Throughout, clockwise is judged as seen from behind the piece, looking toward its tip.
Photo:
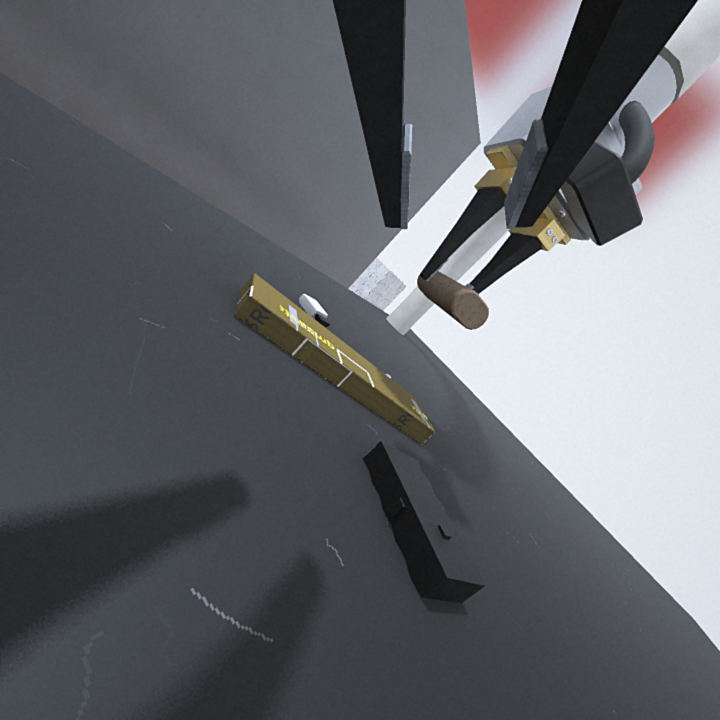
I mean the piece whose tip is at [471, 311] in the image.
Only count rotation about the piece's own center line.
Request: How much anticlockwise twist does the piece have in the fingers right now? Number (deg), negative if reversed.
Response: 2.3
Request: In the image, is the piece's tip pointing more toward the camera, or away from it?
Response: Toward
